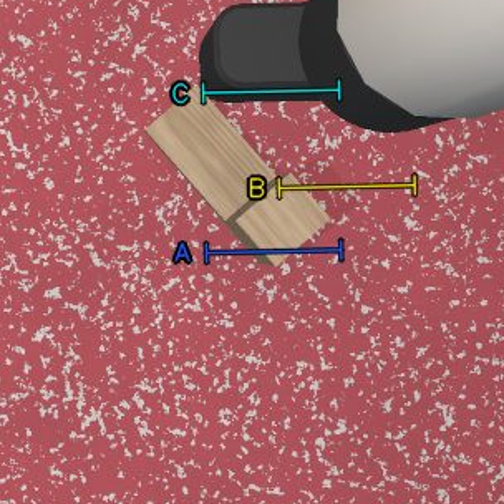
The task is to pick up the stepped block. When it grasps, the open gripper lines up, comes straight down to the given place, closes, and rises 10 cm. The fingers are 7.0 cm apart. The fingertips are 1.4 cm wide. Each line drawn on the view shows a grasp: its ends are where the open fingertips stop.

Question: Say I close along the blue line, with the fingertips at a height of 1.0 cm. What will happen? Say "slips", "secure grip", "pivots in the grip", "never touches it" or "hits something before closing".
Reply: slips
